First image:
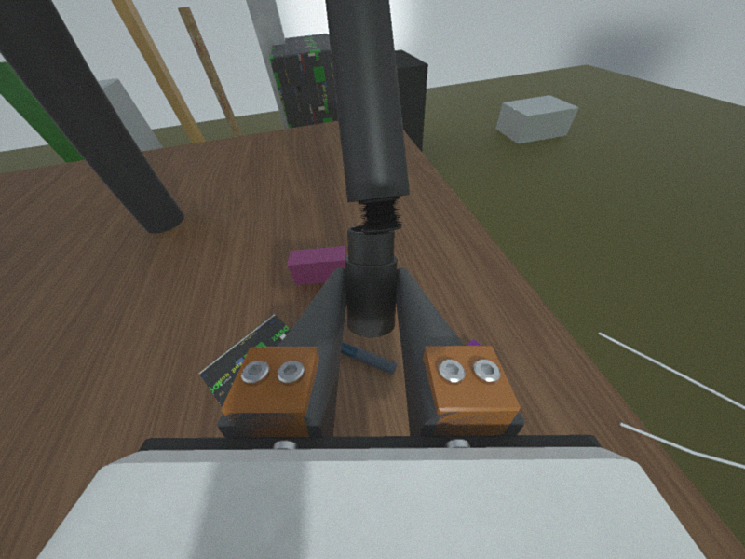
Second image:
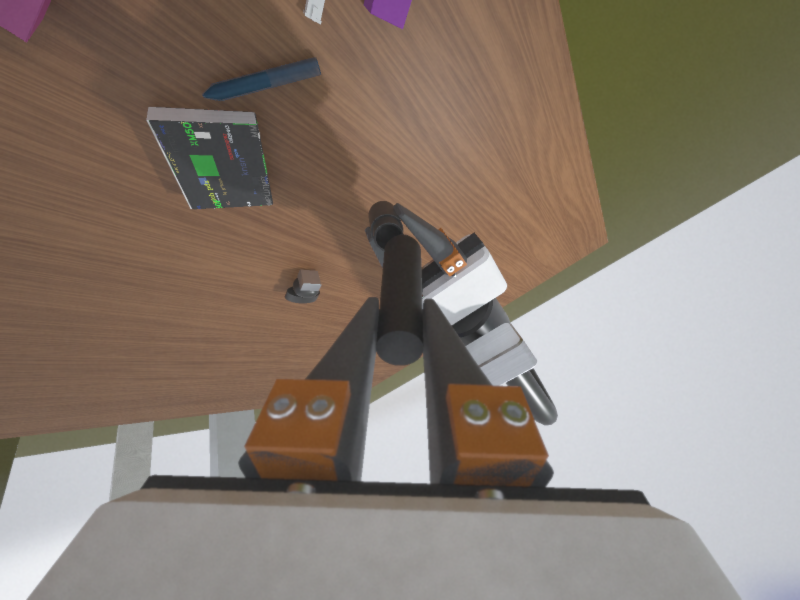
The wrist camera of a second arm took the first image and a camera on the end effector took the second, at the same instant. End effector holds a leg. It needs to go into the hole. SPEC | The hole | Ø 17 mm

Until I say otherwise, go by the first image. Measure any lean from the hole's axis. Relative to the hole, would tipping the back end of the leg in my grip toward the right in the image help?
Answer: Yes
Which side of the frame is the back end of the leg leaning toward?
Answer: Left
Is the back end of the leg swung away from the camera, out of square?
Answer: Yes
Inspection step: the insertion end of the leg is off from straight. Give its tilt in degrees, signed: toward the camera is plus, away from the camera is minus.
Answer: 5°
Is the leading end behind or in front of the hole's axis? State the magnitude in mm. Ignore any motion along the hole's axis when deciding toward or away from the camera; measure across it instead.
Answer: in front, 9 mm
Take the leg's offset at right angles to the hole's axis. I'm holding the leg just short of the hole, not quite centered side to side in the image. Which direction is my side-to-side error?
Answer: Rightward.
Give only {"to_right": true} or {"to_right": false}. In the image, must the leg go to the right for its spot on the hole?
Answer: {"to_right": false}
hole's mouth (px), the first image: [371, 228]
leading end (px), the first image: [381, 230]
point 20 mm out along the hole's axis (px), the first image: [370, 176]
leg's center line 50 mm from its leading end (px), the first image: [365, 74]
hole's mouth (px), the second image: [388, 237]
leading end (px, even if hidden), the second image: [402, 245]
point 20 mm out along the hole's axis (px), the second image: [392, 250]
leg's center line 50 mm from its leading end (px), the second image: [401, 284]
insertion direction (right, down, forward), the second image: [-0.13, -0.57, 0.81]
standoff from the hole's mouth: 1 mm
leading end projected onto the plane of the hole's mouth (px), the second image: [402, 244]
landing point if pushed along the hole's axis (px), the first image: [381, 233]
